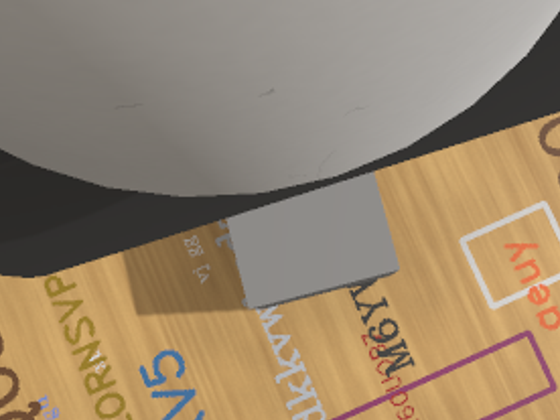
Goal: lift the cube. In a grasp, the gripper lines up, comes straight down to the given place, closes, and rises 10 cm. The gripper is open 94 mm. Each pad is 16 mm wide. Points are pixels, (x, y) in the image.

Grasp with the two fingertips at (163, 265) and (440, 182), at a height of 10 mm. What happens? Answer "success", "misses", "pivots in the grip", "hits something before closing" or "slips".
success
